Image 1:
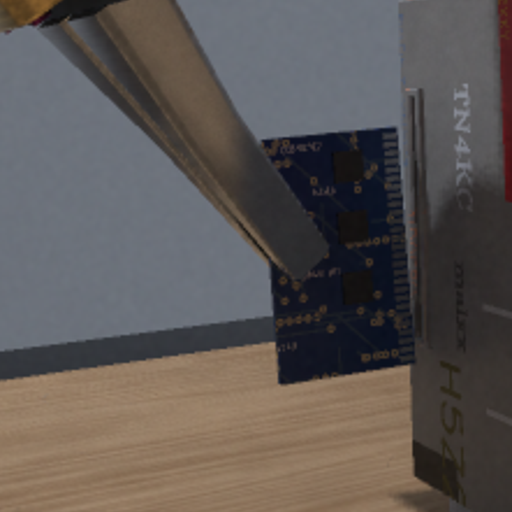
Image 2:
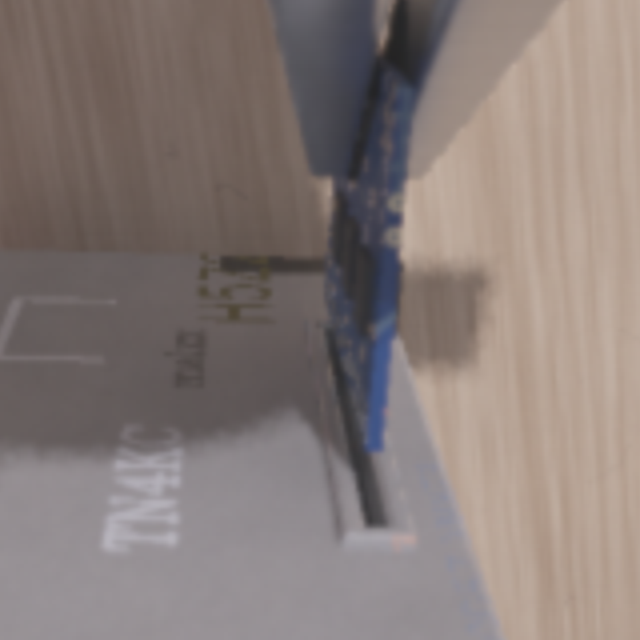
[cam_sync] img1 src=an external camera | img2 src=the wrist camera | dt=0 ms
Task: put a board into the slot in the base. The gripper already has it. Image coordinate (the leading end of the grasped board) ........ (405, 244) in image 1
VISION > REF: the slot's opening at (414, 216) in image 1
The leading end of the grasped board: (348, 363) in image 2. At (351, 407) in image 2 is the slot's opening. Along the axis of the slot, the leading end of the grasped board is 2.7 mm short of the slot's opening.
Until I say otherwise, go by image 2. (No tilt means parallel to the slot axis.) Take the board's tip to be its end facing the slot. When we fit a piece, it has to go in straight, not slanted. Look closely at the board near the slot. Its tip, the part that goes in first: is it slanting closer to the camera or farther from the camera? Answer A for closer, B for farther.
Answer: A
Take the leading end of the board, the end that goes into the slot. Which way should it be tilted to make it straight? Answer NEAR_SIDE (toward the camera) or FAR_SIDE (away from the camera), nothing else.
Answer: FAR_SIDE
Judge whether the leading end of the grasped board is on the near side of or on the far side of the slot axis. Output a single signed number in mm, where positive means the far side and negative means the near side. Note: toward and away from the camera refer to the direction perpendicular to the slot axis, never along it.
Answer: 6
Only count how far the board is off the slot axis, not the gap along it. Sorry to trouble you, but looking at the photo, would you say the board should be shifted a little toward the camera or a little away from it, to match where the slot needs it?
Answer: toward
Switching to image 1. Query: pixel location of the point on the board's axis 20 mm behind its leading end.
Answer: (327, 254)
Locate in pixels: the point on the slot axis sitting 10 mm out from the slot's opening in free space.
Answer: (376, 219)
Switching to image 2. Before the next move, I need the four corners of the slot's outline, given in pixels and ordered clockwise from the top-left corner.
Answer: (323, 323), (341, 323), (390, 523), (365, 523)
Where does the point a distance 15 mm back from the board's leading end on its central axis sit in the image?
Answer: (358, 232)
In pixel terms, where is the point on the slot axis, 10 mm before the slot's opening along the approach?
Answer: (356, 320)
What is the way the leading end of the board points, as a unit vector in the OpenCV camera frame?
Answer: [-0.05, 0.94, 0.33]
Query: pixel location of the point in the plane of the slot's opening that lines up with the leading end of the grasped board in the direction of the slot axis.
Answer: (347, 385)
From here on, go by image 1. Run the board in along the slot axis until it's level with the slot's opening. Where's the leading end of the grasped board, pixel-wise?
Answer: (415, 243)
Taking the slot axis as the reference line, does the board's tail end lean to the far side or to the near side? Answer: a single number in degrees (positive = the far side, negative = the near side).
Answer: 1.5
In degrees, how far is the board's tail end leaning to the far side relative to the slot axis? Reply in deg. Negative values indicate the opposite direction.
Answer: 1.5
